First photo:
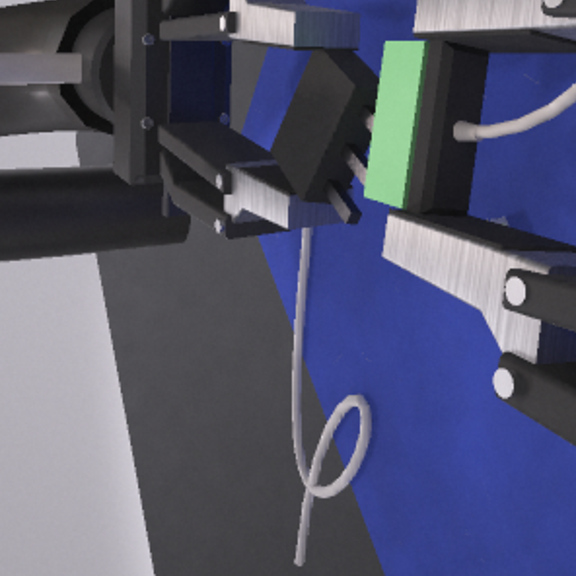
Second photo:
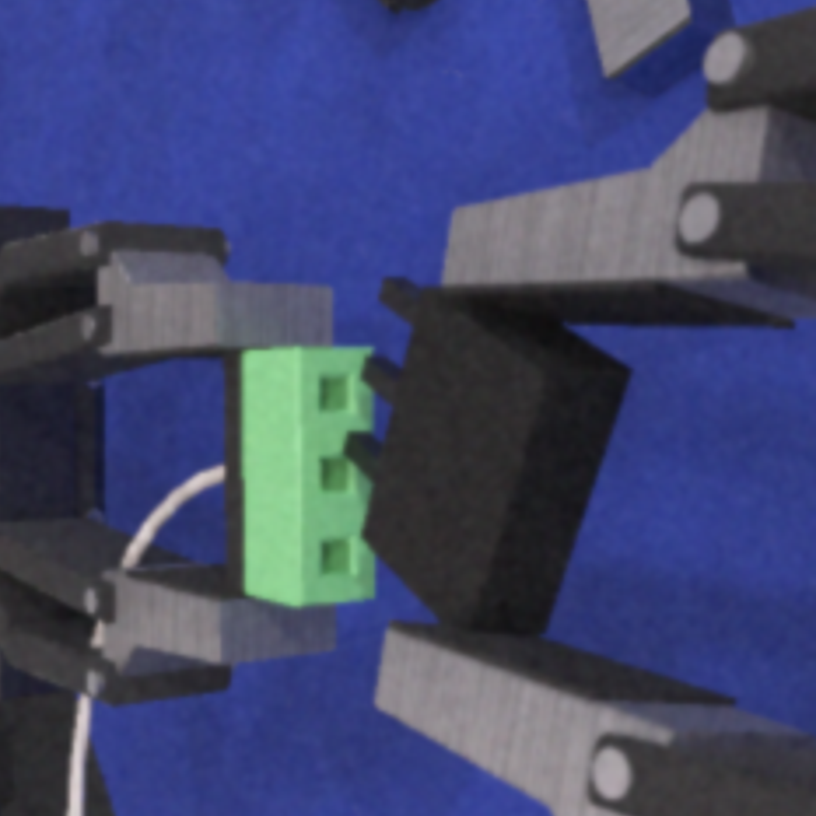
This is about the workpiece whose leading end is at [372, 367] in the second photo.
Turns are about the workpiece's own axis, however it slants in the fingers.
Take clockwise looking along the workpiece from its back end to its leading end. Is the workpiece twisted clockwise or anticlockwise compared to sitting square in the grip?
anticlockwise

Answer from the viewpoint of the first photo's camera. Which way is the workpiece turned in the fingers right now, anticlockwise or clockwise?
clockwise

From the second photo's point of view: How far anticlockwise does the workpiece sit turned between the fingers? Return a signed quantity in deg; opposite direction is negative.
12
